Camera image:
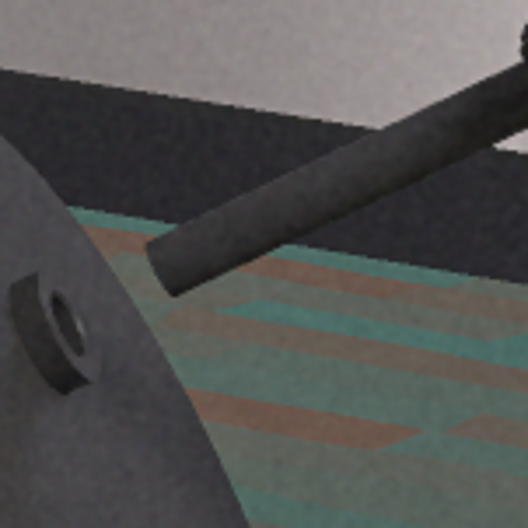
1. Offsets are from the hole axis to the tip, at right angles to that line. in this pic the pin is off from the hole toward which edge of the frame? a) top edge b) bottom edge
a

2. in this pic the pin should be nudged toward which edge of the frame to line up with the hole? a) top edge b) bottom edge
b

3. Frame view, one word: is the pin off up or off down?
up

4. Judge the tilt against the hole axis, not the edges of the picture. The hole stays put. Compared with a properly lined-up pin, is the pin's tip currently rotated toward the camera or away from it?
The tip is rotated 3.4° toward the camera.

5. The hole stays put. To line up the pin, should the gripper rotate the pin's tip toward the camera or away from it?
Rotate the tip 3.4° away from the camera.
